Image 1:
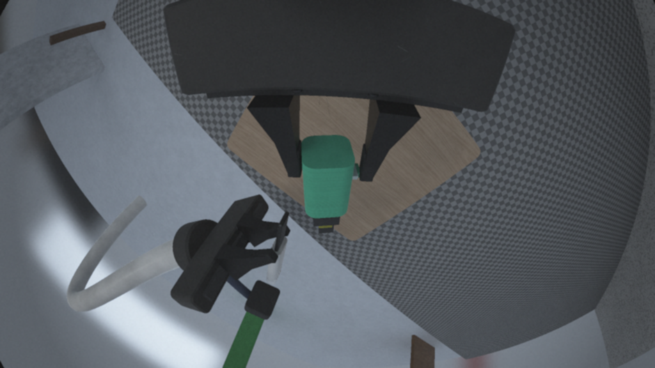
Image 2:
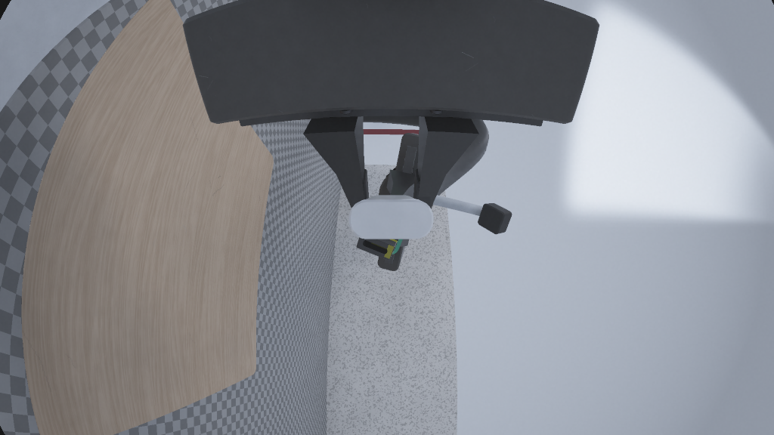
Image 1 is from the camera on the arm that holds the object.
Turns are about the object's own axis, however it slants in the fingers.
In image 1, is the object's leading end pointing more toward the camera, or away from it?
away
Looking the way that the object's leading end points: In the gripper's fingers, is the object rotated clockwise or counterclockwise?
counterclockwise
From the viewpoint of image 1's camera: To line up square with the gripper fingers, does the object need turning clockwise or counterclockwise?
clockwise
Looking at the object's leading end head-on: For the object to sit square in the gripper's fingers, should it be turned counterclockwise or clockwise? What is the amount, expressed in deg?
counterclockwise, 8 deg
